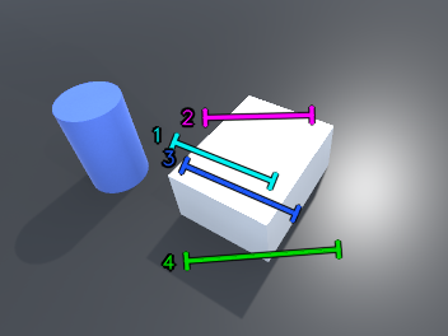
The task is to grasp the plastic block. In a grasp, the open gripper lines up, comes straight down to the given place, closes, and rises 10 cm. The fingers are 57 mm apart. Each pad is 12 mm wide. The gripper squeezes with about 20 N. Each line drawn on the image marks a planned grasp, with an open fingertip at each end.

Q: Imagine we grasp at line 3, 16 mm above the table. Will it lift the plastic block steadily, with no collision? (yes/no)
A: yes
